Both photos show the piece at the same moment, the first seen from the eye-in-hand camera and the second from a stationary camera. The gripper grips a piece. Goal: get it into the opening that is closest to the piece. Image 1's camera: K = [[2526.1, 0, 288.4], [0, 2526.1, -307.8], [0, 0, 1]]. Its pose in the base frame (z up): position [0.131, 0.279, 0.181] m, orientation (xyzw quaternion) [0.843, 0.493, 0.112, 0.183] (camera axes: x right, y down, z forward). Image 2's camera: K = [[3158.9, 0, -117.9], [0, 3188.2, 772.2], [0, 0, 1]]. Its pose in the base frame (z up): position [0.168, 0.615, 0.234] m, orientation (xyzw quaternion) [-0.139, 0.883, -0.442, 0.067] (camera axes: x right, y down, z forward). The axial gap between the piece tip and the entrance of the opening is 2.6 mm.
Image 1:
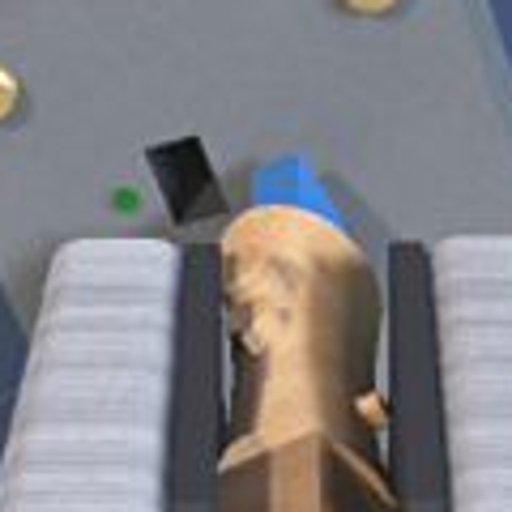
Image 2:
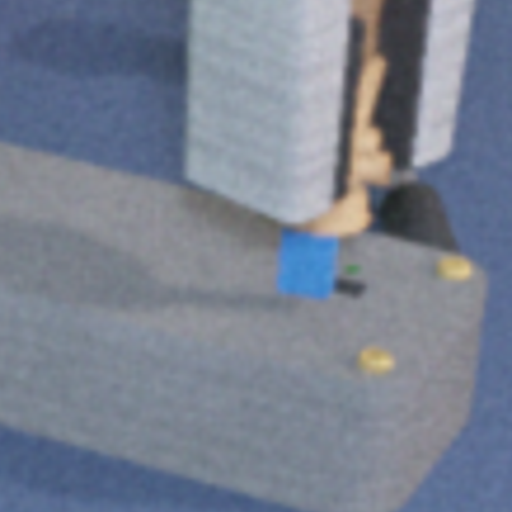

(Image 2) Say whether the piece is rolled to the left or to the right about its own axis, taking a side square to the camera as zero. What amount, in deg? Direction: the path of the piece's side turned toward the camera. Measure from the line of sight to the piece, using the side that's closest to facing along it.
Unclear from this view: somewhere between 41 degrees left and 2 degrees right. A closer look or another angle would help.

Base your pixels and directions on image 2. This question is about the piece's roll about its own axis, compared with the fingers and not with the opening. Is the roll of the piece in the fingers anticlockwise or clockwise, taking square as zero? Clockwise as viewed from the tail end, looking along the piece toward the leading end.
Anticlockwise

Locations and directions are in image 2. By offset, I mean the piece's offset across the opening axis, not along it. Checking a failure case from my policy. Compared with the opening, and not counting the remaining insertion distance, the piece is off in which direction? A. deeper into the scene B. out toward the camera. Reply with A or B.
B

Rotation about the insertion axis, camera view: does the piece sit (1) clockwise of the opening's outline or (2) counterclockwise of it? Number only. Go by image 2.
2

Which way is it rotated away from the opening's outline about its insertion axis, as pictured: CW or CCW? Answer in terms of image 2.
CCW
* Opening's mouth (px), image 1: (187, 180)
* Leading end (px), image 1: (296, 193)
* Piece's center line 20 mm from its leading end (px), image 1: (302, 369)
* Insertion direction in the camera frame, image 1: [-0.01, -0.42, 0.91]
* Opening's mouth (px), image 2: (339, 285)
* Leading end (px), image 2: (305, 289)
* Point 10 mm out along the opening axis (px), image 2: (345, 220)
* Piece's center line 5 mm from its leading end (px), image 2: (308, 257)
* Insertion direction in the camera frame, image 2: [-0.01, 0.80, 0.60]
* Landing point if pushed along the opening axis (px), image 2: (303, 306)
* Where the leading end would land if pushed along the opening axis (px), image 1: (296, 173)
